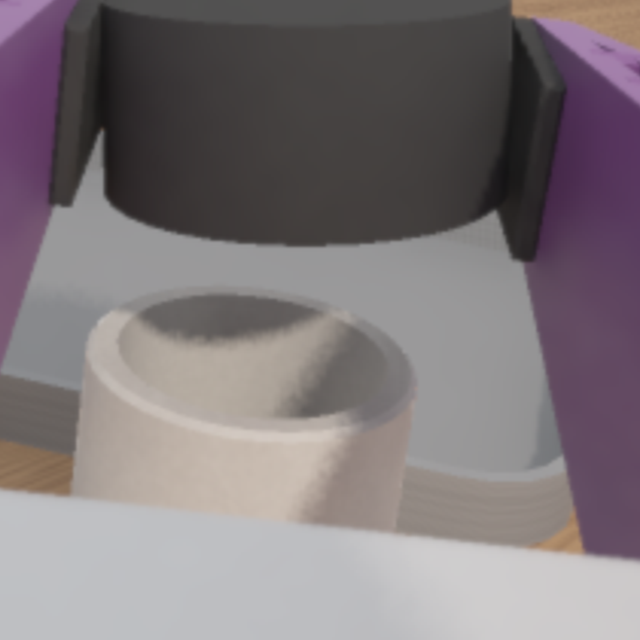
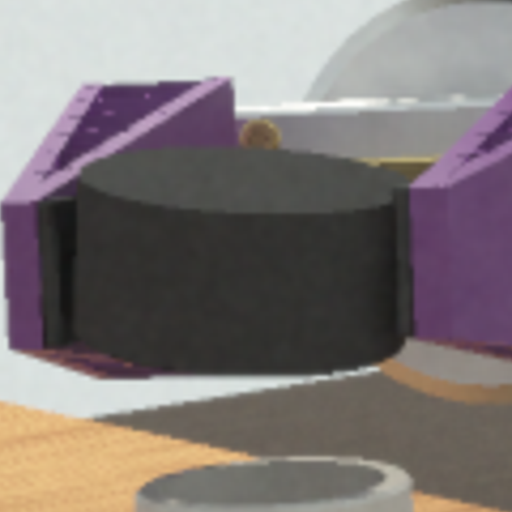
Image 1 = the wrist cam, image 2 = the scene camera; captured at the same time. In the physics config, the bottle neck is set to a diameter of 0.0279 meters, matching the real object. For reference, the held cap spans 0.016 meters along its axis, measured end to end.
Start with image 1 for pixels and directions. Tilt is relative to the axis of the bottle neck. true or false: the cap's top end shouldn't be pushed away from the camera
true

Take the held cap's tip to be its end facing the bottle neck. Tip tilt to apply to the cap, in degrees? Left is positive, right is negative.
+7°

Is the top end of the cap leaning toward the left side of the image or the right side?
Left side

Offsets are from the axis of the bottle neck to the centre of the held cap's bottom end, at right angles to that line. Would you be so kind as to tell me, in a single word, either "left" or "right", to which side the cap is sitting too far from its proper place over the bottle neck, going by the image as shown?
right
